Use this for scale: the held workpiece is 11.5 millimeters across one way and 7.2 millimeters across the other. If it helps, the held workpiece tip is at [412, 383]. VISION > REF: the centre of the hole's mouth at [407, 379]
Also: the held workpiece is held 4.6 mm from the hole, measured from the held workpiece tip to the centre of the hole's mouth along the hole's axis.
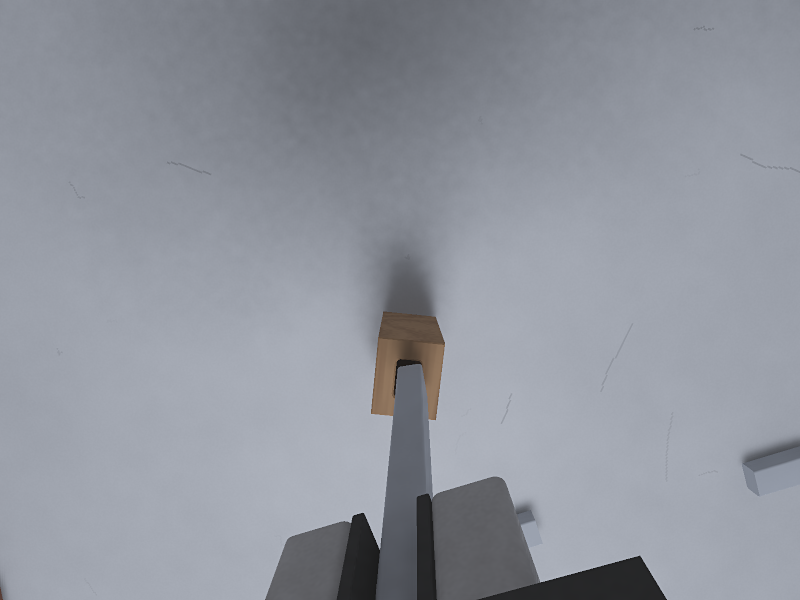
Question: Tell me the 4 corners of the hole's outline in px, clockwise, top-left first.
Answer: [397, 359], [422, 361], [417, 399], [393, 396]
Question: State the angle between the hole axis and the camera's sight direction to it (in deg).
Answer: 18
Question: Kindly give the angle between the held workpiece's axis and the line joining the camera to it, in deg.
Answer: 23
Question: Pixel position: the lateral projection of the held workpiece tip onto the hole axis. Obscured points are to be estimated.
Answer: [407, 384]
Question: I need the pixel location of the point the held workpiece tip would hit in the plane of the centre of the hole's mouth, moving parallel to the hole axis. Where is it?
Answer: [412, 378]
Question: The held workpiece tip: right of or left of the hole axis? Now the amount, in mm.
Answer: 1.4 mm right
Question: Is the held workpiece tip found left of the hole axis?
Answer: no
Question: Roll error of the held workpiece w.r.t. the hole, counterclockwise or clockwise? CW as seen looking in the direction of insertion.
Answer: counterclockwise
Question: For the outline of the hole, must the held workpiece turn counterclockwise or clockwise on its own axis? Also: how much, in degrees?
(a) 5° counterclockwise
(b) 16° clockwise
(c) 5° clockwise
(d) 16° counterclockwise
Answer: b
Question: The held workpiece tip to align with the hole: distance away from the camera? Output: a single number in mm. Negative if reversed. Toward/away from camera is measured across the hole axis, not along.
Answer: 0.2
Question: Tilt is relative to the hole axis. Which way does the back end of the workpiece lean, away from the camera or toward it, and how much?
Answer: Away from the camera, 4 degrees.
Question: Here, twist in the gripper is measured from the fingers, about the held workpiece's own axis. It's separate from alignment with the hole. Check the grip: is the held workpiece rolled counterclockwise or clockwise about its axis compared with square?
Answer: clockwise
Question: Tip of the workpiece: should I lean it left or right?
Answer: Left.
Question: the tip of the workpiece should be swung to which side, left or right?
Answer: left
